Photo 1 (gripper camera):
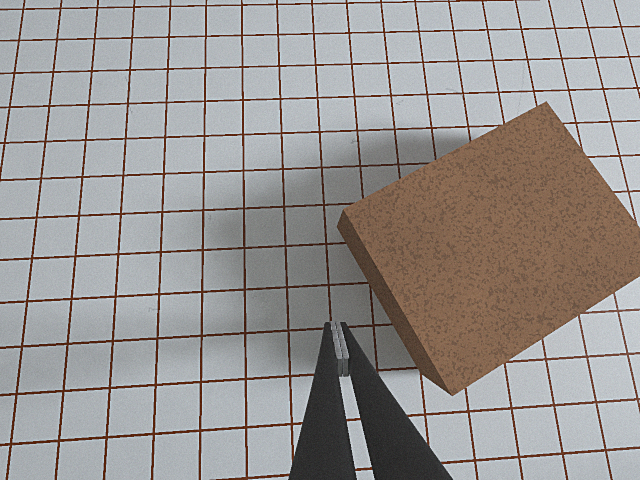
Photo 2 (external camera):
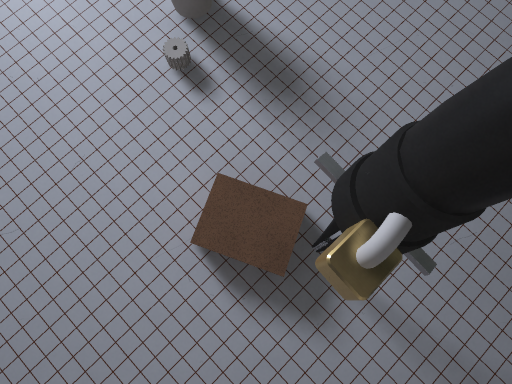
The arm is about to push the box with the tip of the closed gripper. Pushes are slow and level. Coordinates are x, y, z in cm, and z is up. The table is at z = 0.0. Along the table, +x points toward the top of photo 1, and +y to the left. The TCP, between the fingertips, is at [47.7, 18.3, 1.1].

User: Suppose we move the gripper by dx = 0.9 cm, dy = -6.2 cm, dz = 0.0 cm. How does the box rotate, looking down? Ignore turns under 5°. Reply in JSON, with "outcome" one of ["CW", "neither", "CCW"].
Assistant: {"outcome": "CCW"}

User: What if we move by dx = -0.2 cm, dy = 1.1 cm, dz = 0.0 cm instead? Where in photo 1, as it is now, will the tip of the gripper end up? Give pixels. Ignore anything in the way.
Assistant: [308, 332]
